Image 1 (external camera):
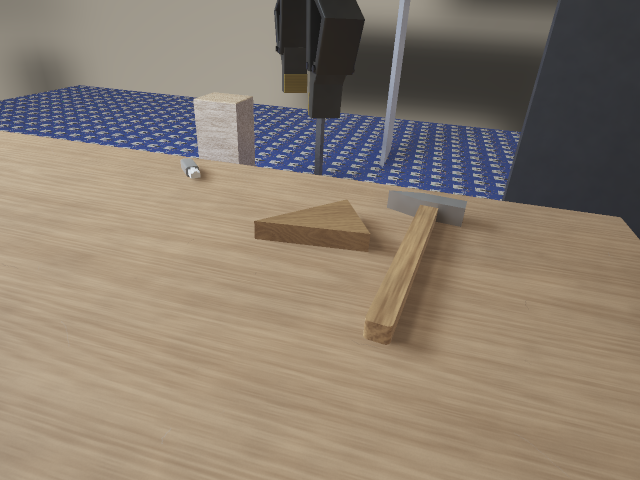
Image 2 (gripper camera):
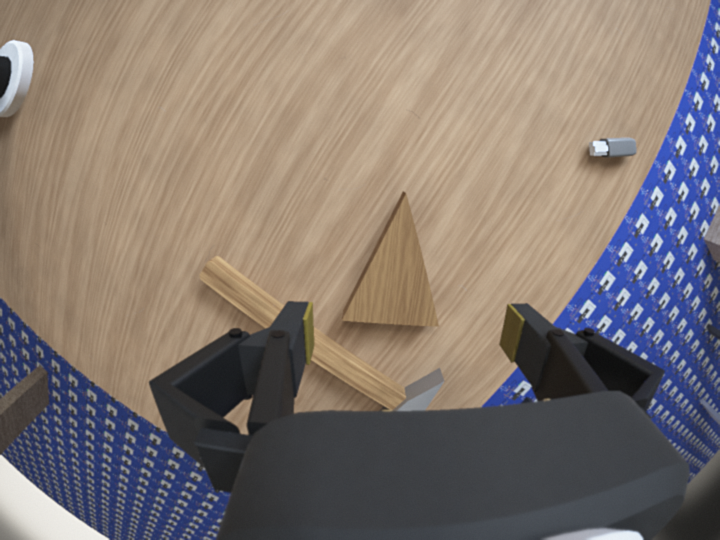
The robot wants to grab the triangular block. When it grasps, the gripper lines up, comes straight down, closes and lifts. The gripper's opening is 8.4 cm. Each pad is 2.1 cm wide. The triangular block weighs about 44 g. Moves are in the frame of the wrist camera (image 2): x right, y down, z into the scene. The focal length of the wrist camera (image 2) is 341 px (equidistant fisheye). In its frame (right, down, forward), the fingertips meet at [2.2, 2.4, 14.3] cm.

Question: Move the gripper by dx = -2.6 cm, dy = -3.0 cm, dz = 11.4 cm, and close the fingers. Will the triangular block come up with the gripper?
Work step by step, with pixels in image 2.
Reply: Open fingertips: [299, 260] and [410, 262]
Their height above the table: 0.9 cm
Way in: a finger hits the triangular block at [414, 253].
Answer: No.
